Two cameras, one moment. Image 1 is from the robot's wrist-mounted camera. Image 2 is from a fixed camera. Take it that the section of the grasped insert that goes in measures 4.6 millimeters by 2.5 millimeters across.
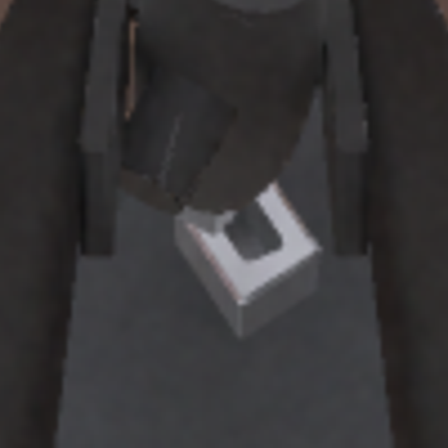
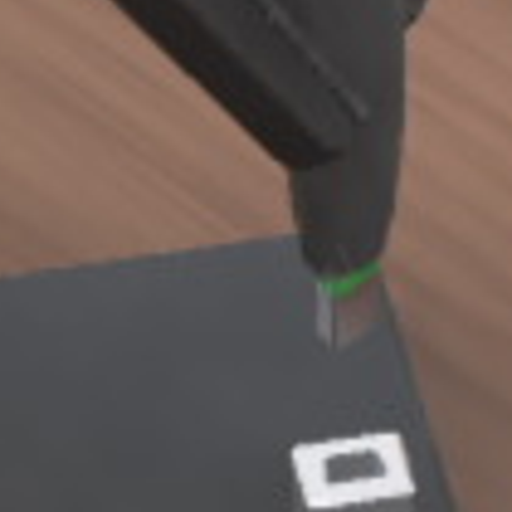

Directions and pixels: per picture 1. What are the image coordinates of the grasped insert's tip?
[198, 206]
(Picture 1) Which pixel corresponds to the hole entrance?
[246, 225]
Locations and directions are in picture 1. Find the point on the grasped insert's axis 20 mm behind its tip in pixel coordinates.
[215, 112]
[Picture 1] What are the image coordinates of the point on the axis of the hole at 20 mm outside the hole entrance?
[248, 140]
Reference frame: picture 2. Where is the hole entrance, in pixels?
[353, 466]
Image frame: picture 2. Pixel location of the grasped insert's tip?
[346, 327]
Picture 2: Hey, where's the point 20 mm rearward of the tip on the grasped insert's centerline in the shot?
[344, 155]
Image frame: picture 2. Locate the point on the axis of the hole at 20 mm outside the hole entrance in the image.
[356, 289]
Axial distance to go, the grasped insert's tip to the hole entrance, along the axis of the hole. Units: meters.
0.012 m
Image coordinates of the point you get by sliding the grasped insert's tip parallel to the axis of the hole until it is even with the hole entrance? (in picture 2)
[344, 433]
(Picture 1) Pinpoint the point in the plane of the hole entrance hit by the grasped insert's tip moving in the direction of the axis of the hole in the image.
[200, 253]
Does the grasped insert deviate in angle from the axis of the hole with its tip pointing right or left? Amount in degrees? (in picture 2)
1.1° right
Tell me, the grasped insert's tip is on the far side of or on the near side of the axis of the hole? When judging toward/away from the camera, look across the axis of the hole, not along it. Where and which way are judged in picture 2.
far side
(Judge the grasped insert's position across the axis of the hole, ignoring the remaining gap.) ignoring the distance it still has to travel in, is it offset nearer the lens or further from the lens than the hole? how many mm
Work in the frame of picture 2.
further from the lens, 4 mm
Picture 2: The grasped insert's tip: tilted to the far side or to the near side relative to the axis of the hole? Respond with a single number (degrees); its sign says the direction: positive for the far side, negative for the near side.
3.2
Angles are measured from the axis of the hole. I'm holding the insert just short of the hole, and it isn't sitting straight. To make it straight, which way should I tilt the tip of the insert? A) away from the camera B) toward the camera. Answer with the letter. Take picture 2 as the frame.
B
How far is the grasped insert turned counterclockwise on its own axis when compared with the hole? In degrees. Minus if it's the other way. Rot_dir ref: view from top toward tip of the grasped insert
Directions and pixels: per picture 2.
27.9
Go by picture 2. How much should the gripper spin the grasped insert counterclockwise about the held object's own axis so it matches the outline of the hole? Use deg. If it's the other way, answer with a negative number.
-27.9
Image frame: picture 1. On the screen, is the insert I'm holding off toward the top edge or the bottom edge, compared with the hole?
bottom
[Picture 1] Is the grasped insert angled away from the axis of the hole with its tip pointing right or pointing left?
left
